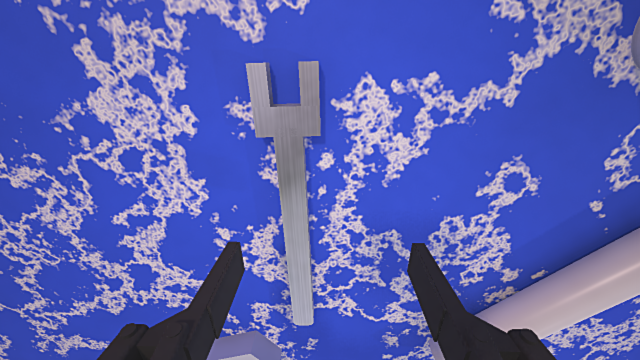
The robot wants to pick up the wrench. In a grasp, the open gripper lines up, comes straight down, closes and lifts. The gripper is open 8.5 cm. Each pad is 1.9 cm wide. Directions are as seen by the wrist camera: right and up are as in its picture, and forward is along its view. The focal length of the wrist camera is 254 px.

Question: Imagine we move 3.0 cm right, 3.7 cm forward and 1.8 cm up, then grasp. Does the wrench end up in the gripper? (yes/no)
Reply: no
